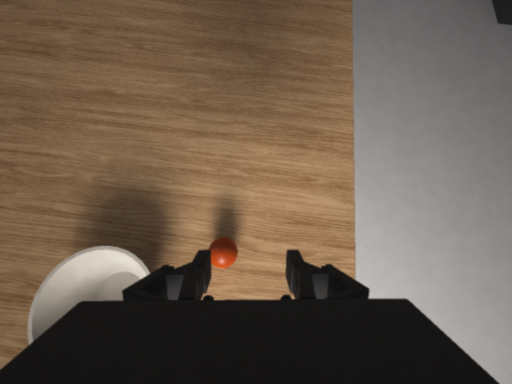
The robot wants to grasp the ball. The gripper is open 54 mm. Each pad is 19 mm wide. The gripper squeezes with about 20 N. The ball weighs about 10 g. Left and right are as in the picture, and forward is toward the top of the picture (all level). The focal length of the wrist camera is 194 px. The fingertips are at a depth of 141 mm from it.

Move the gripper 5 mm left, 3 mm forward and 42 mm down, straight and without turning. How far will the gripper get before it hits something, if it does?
All the way

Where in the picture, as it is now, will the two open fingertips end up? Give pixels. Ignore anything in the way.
[215, 255] and [272, 254]
